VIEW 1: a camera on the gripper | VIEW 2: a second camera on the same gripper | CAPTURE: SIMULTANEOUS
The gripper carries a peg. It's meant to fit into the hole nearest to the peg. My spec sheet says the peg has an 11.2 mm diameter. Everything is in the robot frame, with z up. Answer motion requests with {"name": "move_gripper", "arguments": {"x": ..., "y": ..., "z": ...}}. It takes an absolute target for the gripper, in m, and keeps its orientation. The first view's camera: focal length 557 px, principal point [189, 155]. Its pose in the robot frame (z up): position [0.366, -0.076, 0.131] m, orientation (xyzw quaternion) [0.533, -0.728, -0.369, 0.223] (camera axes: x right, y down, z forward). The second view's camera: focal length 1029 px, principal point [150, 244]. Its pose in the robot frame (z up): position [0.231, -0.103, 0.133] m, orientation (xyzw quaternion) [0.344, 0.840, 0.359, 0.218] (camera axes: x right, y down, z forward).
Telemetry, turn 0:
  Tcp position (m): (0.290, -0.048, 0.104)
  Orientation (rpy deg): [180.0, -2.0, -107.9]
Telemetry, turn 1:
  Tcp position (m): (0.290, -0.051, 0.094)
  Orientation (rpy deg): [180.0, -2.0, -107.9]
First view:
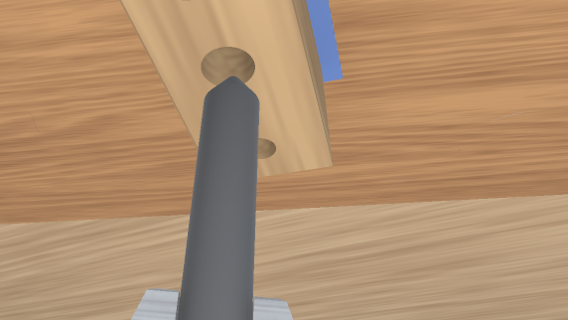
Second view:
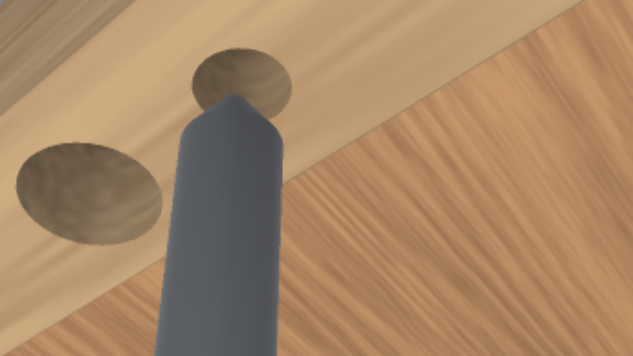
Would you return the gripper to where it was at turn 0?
{"name": "move_gripper", "arguments": {"x": 0.290, "y": -0.048, "z": 0.104}}
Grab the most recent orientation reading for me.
[180.0, -2.0, -107.9]
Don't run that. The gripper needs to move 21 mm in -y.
{"name": "move_gripper", "arguments": {"x": 0.290, "y": -0.072, "z": 0.094}}
